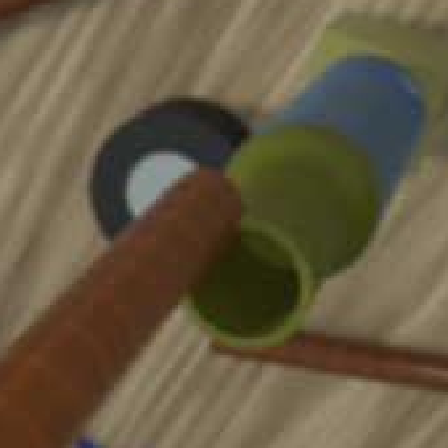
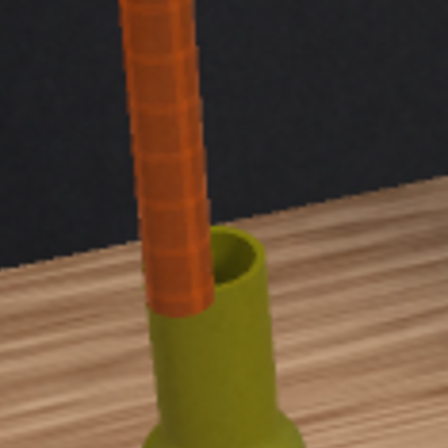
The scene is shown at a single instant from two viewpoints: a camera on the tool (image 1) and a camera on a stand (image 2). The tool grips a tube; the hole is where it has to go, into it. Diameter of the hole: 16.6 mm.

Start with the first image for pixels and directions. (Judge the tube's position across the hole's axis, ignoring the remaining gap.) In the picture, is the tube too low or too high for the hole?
It's too high in the picture.
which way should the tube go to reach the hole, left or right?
right
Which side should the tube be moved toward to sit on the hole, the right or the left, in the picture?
right
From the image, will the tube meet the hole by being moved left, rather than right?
No
